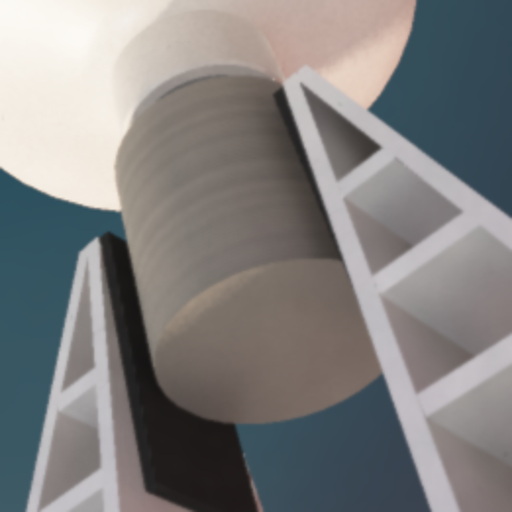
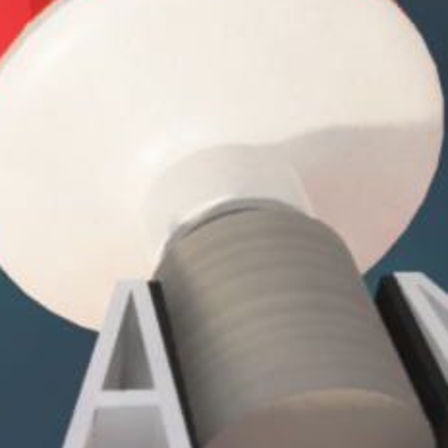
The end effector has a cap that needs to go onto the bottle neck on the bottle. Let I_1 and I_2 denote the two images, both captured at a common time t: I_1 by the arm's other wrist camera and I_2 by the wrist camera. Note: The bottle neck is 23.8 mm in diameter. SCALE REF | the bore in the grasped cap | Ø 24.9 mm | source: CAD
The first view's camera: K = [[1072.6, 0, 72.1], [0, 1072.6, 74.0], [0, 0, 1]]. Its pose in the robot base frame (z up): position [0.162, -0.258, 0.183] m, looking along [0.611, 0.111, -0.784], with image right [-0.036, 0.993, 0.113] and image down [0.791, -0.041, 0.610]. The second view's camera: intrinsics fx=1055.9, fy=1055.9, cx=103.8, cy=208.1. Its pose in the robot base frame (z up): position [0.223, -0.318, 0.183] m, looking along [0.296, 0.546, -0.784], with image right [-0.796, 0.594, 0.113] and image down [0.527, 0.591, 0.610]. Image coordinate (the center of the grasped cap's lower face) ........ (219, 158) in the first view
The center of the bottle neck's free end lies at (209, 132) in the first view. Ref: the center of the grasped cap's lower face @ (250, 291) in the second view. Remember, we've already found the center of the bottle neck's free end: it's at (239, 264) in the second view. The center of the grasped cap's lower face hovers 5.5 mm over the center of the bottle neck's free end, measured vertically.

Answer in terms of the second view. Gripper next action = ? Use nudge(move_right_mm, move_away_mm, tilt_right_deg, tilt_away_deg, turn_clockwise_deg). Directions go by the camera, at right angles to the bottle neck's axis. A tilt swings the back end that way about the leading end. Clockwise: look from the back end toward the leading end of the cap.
nudge(-0.2, 0.0, 0, 0, 0)
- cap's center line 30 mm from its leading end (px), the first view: (281, 346)
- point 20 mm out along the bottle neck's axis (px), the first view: (245, 242)
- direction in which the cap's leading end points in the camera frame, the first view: [-0.11, -0.61, 0.78]
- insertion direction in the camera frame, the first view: [-0.11, -0.61, 0.78]
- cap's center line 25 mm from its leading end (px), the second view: (298, 439)
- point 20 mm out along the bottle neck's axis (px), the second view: (275, 372)
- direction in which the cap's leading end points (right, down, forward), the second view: [-0.11, -0.61, 0.78]
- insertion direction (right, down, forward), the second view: [-0.11, -0.61, 0.78]
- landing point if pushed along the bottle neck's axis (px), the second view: (241, 264)
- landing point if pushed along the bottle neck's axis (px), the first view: (210, 131)
